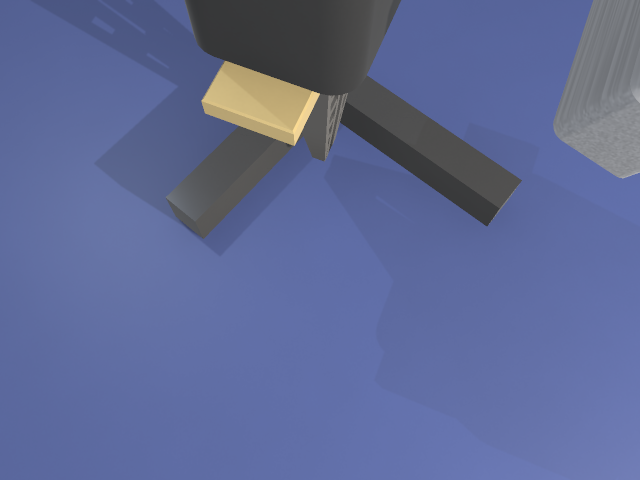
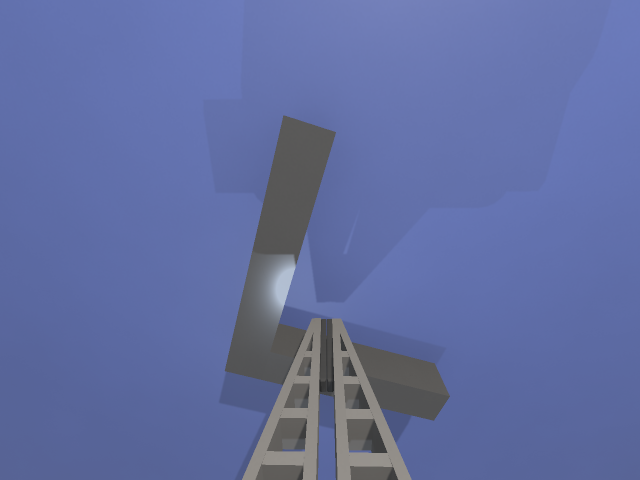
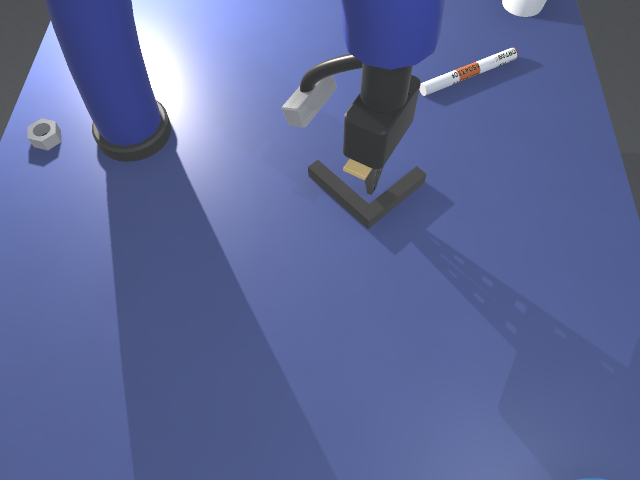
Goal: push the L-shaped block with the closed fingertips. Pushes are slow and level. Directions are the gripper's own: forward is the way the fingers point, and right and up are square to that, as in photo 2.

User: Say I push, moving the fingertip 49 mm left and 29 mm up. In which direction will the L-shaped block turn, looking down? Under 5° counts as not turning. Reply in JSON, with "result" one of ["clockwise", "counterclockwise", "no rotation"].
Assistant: {"result": "no rotation"}

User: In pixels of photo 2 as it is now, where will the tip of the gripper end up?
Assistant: (190, 256)
